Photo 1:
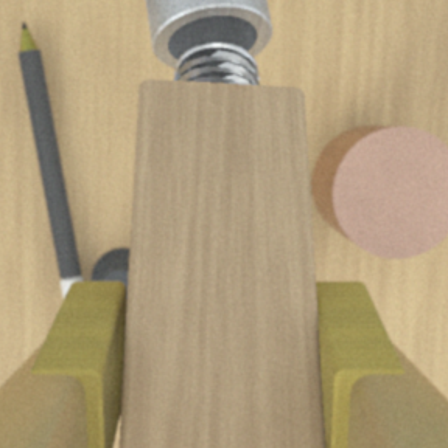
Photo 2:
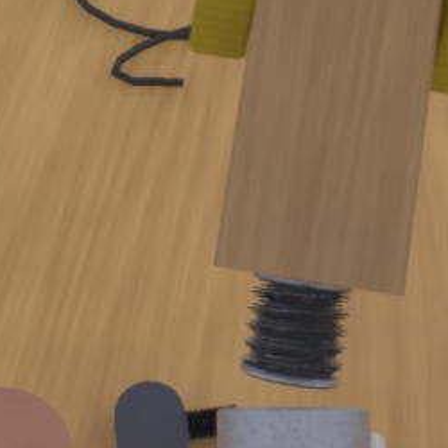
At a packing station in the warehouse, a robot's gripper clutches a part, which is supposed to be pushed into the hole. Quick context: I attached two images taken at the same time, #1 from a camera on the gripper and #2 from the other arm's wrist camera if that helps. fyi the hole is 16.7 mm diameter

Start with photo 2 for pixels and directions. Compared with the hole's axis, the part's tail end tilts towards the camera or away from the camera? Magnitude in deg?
11 deg towards
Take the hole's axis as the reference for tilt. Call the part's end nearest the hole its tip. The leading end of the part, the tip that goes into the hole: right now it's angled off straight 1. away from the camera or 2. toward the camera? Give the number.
1
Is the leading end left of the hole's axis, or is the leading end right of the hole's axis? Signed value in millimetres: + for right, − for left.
-0.5
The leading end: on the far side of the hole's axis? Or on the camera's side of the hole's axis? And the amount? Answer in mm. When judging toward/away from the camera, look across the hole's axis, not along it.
2.6 mm to the far side
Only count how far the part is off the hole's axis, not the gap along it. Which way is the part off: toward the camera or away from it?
Away from the camera, 2.6 mm.
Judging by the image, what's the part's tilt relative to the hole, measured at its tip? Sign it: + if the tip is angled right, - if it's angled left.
-10°
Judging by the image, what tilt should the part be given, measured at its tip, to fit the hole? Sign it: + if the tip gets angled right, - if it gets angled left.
10°
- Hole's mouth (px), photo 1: (212, 41)
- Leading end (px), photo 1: (216, 69)
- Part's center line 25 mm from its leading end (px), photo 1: (216, 179)
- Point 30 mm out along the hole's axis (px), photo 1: (236, 190)
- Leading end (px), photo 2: (289, 378)
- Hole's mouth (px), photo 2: (292, 408)
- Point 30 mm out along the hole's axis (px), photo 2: (289, 209)
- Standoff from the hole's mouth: 4.4 mm
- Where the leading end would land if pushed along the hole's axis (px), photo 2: (289, 408)
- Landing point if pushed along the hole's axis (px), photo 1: (213, 49)
